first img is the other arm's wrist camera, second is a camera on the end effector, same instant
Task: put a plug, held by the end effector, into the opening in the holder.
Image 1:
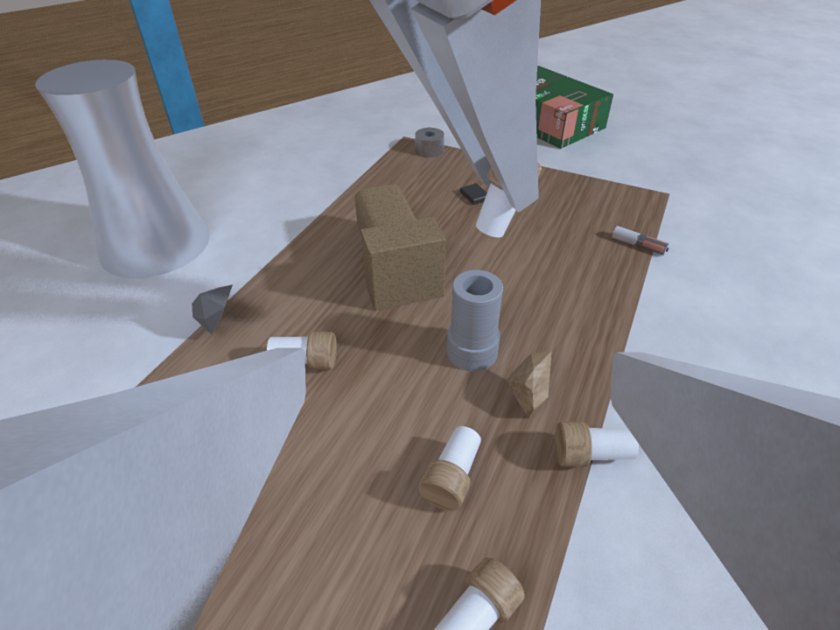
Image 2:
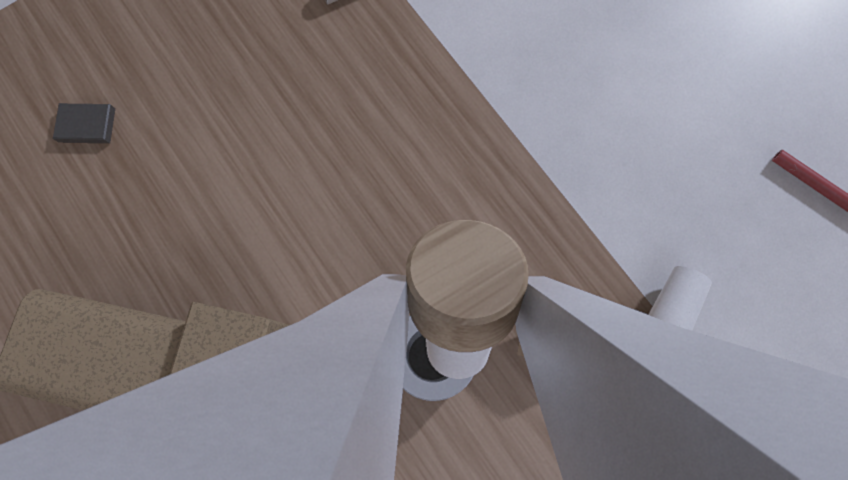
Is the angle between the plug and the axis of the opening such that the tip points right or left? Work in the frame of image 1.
left
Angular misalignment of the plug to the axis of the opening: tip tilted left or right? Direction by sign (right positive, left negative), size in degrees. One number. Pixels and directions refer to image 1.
-17
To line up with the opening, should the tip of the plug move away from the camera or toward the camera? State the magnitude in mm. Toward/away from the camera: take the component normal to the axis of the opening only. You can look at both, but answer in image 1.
4.5 mm away
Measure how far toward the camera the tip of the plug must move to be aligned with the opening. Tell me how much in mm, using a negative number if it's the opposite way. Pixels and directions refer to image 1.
-4.5
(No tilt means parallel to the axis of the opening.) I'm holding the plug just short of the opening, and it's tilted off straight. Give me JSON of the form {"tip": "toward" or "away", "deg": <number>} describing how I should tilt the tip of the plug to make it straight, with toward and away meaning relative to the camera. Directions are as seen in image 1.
{"tip": "away", "deg": 13}
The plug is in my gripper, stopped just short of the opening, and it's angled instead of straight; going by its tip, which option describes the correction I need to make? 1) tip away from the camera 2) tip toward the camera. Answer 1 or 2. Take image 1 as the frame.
1
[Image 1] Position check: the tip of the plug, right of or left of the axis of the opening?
right
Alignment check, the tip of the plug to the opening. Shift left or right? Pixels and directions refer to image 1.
left
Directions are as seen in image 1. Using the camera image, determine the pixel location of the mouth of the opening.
(477, 285)
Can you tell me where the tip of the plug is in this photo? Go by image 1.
(489, 229)
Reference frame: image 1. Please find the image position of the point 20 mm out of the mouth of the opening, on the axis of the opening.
(480, 259)
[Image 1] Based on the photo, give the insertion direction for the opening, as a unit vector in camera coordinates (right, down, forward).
[0.01, 0.72, 0.69]
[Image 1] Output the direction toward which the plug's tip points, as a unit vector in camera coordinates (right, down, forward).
[-0.31, 0.80, 0.52]
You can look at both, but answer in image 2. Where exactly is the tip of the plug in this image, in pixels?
(458, 349)
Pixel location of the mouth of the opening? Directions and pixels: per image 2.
(433, 354)
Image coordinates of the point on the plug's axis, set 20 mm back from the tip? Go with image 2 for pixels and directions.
(461, 315)
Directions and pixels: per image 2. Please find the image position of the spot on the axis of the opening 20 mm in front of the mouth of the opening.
(434, 352)
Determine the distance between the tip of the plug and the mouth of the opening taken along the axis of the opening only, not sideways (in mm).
44.3
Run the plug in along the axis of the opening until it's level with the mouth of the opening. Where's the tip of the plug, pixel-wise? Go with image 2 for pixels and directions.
(450, 353)
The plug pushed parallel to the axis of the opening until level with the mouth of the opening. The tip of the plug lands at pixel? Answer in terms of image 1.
(483, 290)
